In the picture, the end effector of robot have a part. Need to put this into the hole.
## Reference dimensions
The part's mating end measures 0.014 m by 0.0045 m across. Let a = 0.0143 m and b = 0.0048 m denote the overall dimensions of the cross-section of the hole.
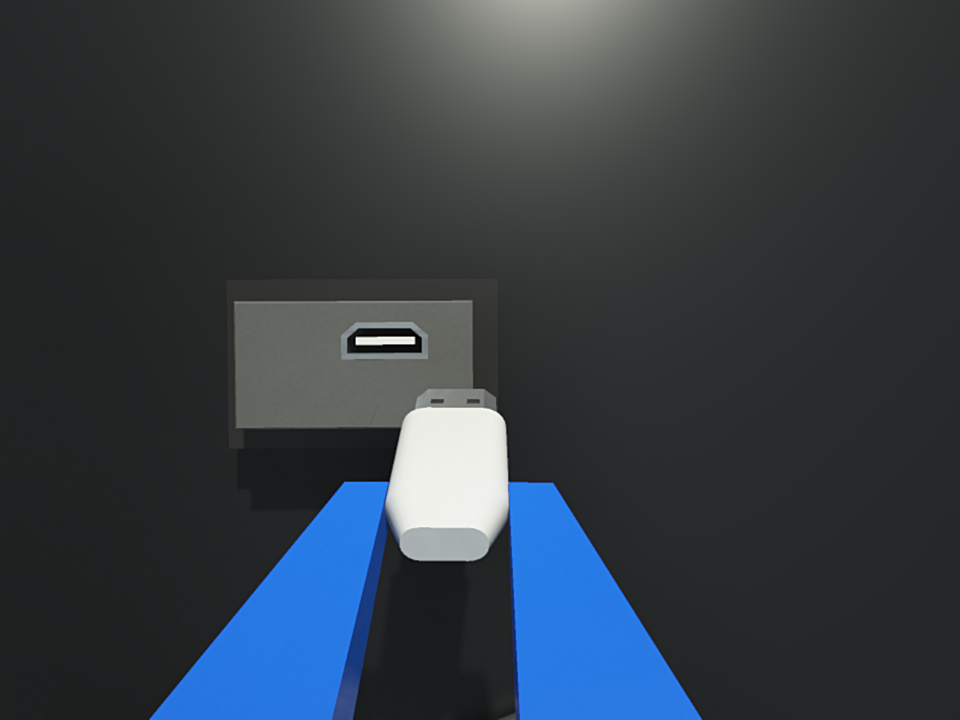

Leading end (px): (456, 399)
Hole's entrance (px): (384, 340)
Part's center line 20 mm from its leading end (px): (450, 470)
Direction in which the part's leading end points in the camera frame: [0.01, -0.48, 0.88]
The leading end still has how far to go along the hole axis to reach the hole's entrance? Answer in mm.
Unclear when looking along the axis: probably 3 to 16 mm. A side view would settle it.
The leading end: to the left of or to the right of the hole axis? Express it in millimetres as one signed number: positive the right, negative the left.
14.0
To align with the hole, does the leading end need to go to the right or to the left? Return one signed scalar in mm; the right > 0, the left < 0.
-14.0
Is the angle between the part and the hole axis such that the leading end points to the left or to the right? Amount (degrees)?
1.3° right
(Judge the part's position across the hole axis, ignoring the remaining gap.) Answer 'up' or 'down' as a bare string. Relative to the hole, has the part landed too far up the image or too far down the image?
down
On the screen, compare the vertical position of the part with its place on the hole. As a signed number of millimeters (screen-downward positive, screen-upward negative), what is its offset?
+10.5 mm
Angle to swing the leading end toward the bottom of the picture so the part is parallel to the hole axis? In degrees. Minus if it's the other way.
27.4
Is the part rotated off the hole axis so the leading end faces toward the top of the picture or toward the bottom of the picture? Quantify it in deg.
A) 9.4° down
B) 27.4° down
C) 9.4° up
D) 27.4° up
D
